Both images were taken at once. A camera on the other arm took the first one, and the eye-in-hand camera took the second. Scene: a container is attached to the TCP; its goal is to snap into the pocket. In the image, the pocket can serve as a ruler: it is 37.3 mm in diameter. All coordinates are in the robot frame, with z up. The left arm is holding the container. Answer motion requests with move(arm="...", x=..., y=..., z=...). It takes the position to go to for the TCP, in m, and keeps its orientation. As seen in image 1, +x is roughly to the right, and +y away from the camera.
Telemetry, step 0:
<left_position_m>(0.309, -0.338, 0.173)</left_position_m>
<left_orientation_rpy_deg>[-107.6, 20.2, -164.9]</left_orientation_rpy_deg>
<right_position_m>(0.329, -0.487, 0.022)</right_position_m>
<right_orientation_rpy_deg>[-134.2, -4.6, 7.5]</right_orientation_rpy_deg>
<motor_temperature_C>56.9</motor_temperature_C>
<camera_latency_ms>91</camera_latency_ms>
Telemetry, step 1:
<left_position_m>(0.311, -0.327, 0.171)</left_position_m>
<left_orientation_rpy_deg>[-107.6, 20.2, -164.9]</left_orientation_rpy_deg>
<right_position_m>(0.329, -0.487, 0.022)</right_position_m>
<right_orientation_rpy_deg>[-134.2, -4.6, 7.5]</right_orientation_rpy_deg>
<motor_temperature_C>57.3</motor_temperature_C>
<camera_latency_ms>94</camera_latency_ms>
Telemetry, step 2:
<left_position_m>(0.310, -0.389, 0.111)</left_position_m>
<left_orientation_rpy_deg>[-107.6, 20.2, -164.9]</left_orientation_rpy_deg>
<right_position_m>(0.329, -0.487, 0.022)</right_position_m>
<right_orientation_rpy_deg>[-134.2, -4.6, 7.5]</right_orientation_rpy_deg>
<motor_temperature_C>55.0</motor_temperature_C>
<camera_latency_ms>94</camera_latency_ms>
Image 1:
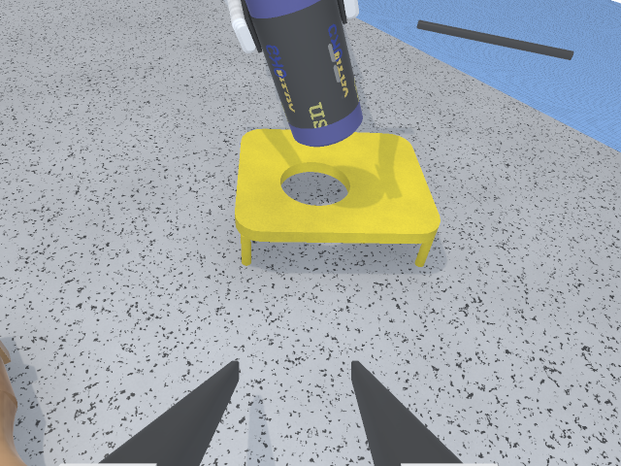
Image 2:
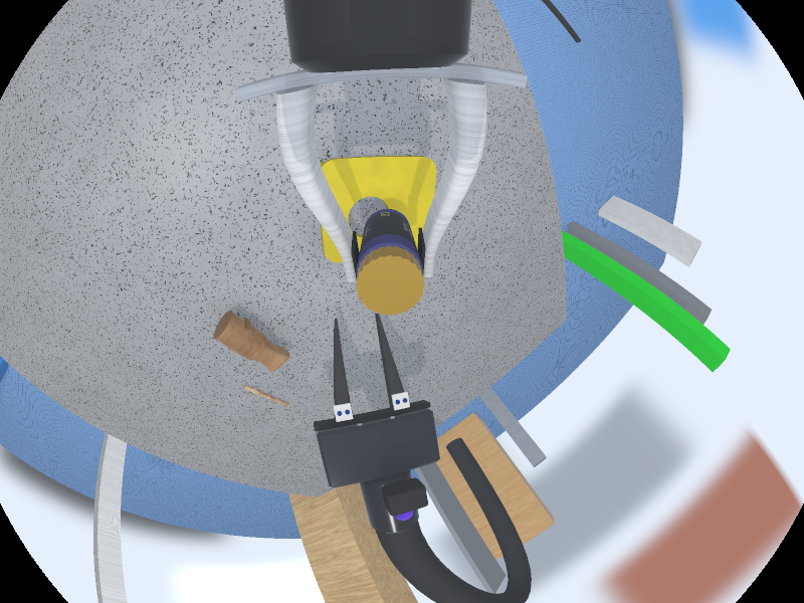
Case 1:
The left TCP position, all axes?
(0.310, -0.389, 0.111)
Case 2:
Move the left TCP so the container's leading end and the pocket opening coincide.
move(arm="left", x=0.307, y=-0.389, z=0.078)
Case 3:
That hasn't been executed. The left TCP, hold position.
move(arm="left", x=0.310, y=-0.389, z=0.111)
